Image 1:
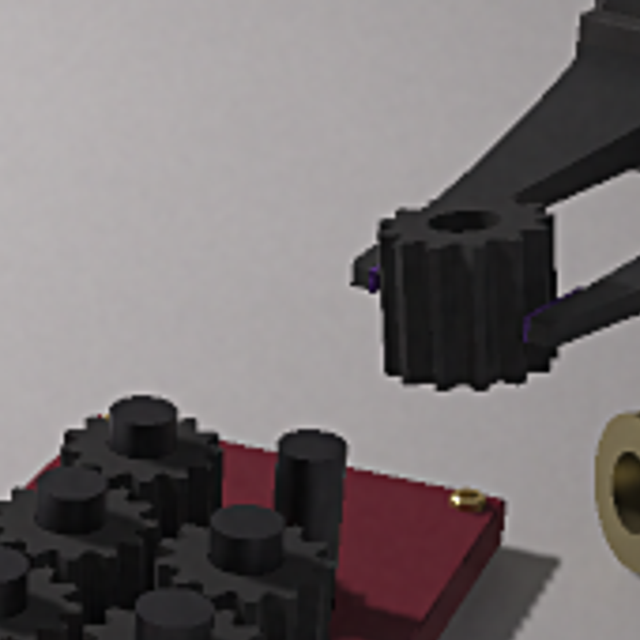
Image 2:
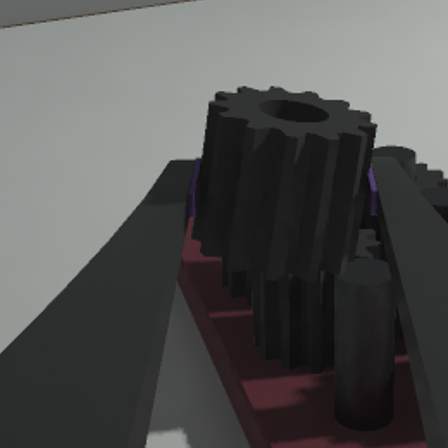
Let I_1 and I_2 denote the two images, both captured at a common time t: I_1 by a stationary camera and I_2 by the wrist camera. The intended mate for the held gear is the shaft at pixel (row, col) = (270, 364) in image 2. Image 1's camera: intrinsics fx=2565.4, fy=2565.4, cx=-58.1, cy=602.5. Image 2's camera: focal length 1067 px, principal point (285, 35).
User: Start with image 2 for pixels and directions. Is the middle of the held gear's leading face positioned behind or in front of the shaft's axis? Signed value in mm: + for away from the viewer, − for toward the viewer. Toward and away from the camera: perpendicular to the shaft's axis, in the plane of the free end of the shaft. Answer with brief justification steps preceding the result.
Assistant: Image 2: lower end at (273, 244), shaft at (364, 270)
Image 1: lower end at (470, 362), shaft at (312, 444)
Let g be the gap along the axis, d the offset away from image 2's camera, and s the offset to the right in image 2
s ≈ -15.6 mm
In image 2 it looks 3.9 mm out along the axis: 0.9 g + 0.43 d + 0.02 s = 3.9
In image 1 it looks 14.4 mm out along the axis: 0.9 g - 0.36 d + 0.26 s = 14.4
Solving: g = 13.3 mm, d = -18.0 mm
Answer: -18.0

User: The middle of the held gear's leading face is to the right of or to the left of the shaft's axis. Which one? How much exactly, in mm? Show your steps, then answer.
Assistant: Lower end at (273, 244), shaft at (364, 270)
Gap along the axis ≈ 13.3 mm
Pushed straight on, it lands at (274, 319)
Its miss has a component of 90.2 px to the left
Scale that way ≈ 5.79 px/mm
Offset = 90.2 / 5.79 = 15.6 mm
Answer: 15.6 mm left

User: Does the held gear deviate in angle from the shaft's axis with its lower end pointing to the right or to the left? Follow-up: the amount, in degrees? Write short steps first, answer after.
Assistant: Lower end at (273, 244)
20 mm back along its center line: (291, 127)
If it were straight, that would be at (271, 126)
The difference has a component of 19.1 px to the right
At about 6.33 px/mm, that's 19.1 / 6.33 = 3.0 mm
Its back end leans asin(3.0 / 20) = 9° that way, so its lower end points to the left
Answer: 9° left

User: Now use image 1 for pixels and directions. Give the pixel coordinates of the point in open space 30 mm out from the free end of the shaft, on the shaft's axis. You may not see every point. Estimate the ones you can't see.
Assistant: (326, 267)

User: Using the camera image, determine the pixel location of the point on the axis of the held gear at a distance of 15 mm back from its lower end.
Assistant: (466, 269)

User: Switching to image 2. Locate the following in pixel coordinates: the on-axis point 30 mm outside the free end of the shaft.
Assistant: (365, 112)

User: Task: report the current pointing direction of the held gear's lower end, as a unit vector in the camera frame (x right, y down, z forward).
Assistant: [-0.14, 0.97, 0.21]

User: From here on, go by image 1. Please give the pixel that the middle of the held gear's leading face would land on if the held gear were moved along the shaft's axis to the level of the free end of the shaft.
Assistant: (461, 439)
